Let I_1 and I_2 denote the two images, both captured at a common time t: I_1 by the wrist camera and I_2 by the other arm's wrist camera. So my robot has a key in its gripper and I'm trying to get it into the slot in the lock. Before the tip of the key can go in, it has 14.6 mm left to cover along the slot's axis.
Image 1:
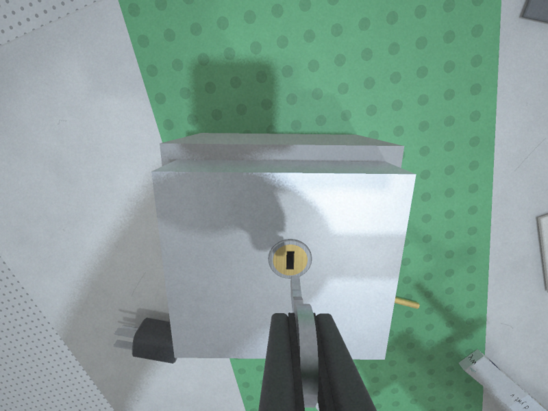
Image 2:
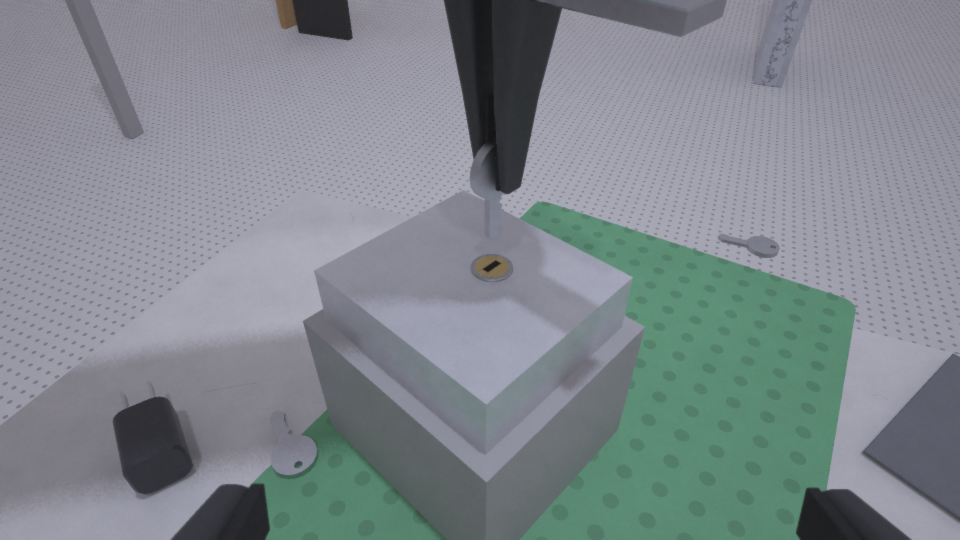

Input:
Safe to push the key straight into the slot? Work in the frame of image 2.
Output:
No. Shift the key 1 mm left. Then push it straight in.
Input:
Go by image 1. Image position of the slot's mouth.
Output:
(290, 260)
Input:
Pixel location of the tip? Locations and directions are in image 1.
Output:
(294, 280)
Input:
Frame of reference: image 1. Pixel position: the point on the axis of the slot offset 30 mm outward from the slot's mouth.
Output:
(295, 309)
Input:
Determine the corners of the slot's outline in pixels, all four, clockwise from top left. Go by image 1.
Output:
(286, 250), (294, 250), (293, 269), (286, 269)
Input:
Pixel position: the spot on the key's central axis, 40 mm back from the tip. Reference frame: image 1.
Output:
(307, 384)
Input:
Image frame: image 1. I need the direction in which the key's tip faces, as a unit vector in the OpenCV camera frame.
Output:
[0.00, -0.31, 0.95]
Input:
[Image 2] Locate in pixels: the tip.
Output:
(493, 238)
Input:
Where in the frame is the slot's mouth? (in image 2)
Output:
(491, 266)
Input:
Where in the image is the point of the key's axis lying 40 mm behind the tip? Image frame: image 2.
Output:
(495, 147)
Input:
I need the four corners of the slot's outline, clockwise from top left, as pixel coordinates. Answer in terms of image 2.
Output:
(482, 269), (495, 260), (501, 263), (487, 272)
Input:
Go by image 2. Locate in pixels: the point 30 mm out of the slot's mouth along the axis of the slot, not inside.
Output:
(492, 205)
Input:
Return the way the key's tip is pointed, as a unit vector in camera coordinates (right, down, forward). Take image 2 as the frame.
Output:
[0.00, 0.77, 0.64]
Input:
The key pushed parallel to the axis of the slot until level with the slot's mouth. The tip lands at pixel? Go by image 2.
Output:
(493, 267)
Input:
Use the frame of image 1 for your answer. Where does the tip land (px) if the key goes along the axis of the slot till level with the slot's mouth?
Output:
(292, 260)
